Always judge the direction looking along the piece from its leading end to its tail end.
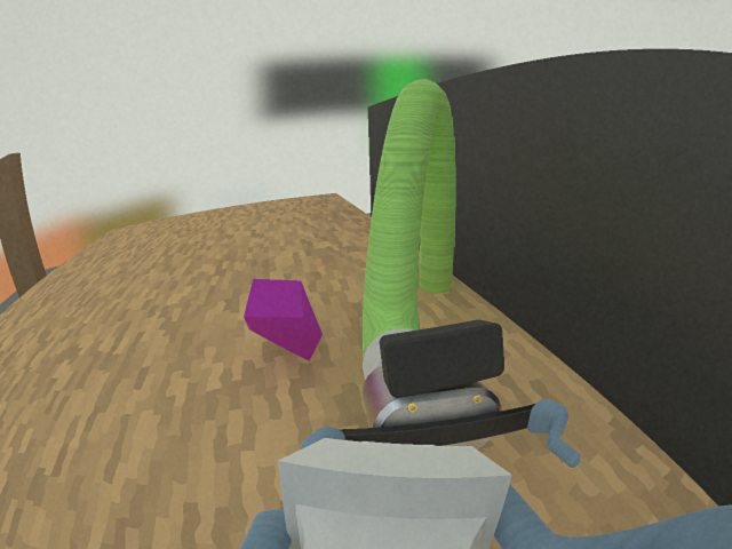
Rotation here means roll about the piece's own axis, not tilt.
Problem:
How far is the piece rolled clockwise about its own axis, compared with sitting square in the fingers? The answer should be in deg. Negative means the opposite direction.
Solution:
-8

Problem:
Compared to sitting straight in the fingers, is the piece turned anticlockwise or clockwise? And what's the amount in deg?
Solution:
8 degrees anticlockwise
